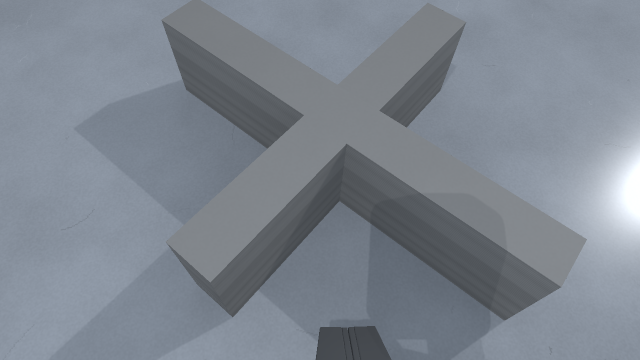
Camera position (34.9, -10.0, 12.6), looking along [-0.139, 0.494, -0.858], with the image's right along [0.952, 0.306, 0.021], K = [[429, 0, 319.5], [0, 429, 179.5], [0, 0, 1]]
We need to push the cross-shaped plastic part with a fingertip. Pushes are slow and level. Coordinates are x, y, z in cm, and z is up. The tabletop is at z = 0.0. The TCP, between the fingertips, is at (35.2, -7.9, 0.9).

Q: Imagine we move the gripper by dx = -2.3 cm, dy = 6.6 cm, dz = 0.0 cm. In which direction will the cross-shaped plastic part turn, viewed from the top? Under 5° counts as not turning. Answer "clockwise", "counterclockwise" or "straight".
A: straight

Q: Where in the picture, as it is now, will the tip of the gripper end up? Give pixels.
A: (336, 134)

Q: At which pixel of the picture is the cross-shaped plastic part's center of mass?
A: (338, 146)

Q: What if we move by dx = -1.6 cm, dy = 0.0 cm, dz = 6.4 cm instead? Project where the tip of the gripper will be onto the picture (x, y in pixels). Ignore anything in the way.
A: (268, 229)

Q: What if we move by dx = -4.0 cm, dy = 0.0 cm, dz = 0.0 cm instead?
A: (206, 302)
